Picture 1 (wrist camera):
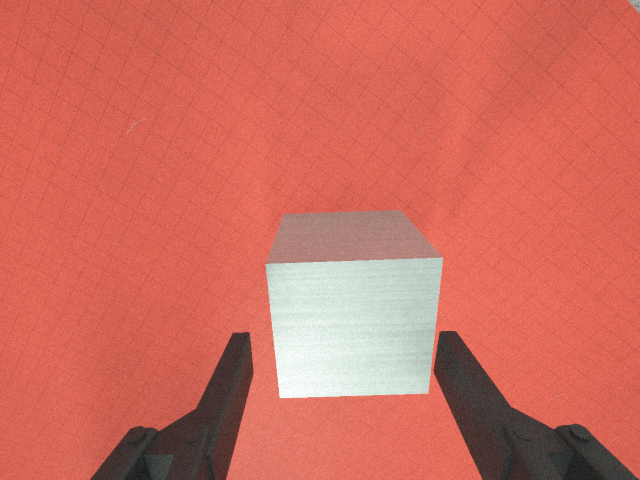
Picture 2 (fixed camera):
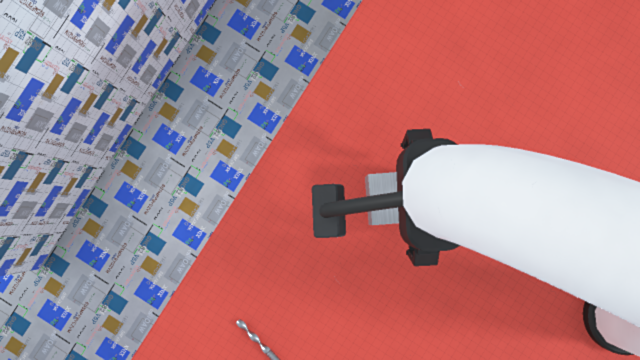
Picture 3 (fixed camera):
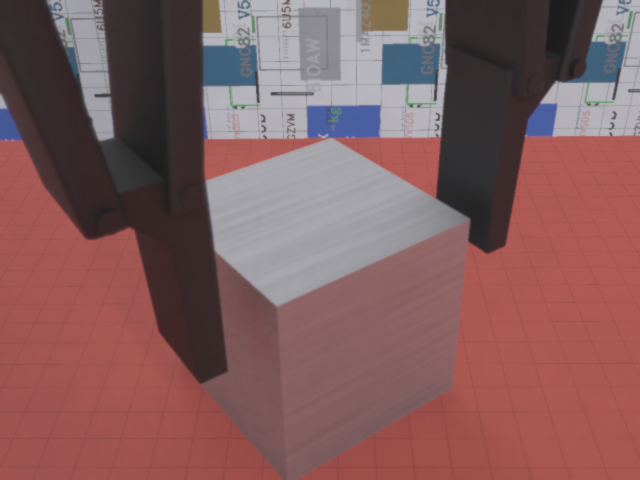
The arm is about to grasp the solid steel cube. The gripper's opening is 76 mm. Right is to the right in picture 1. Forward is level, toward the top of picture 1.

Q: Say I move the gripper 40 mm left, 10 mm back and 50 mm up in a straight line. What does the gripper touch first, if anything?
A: The solid steel cube
